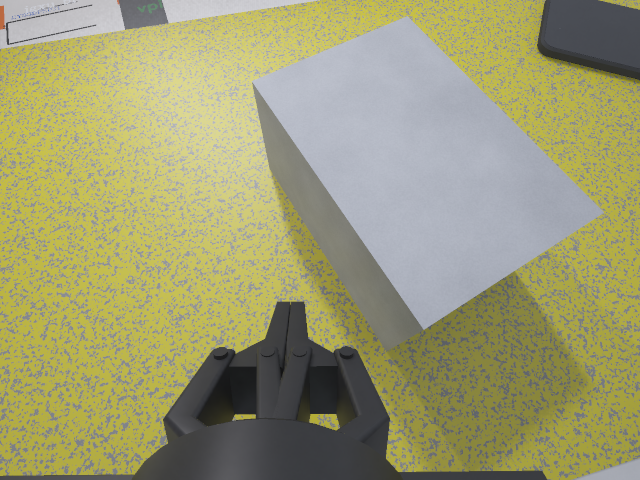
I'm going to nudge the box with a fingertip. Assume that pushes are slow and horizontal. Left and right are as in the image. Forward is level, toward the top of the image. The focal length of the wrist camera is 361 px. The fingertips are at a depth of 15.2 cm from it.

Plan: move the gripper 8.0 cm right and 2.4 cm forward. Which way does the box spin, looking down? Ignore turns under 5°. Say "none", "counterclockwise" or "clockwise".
counterclockwise

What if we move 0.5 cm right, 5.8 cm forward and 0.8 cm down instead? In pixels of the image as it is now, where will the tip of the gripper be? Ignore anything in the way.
(305, 209)

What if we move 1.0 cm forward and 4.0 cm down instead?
(296, 316)
